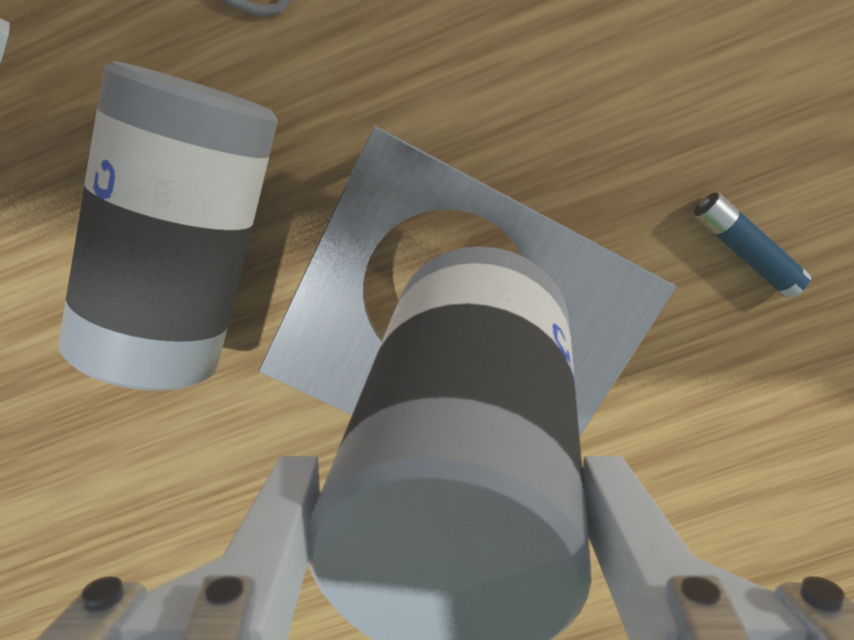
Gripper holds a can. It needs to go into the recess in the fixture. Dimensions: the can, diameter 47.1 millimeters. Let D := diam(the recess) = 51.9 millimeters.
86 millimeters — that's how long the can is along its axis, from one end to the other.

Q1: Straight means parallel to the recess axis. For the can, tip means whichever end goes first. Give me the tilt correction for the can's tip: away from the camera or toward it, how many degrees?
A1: Away from the camera, 10.1°
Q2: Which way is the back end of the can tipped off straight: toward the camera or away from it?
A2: The back end is tipped away from the camera.
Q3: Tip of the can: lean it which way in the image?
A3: Left
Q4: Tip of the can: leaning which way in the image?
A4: Right
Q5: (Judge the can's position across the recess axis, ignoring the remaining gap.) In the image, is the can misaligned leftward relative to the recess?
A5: No
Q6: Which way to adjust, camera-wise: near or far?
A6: Near.
